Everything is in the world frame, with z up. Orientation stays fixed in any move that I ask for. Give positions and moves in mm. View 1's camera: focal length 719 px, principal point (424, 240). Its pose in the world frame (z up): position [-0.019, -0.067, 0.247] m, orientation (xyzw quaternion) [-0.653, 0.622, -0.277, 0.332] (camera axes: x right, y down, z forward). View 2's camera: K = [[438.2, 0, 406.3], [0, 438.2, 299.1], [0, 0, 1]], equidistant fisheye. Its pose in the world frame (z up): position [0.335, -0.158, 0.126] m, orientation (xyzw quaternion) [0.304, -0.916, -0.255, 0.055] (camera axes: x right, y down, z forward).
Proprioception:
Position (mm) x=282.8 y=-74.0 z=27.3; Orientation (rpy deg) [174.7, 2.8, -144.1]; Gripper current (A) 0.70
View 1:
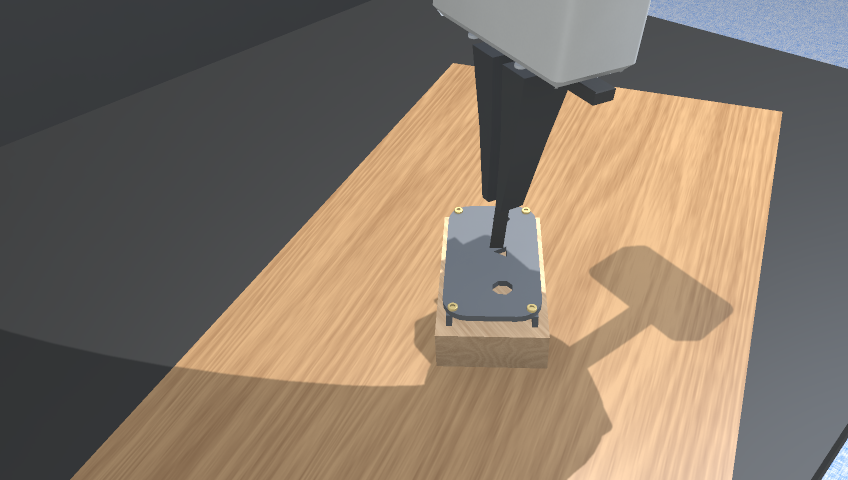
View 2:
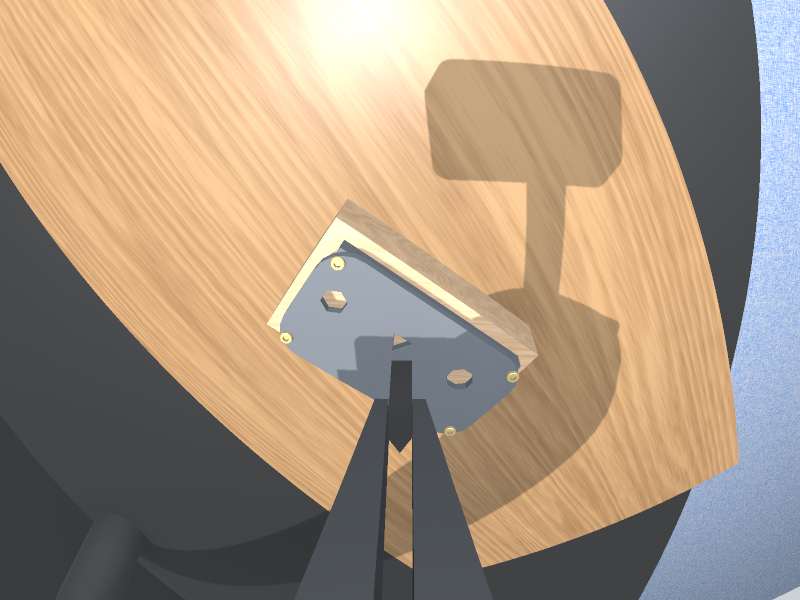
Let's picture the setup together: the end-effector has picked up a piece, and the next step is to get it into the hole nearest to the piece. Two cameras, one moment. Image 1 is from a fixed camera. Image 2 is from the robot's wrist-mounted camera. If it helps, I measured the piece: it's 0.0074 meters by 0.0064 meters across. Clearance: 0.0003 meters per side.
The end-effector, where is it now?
x=282.8 y=-74.0 z=27.3

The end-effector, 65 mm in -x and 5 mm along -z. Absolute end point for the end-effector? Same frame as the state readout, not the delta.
x=217.8 y=-74.0 z=22.3

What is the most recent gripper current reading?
0.70 A
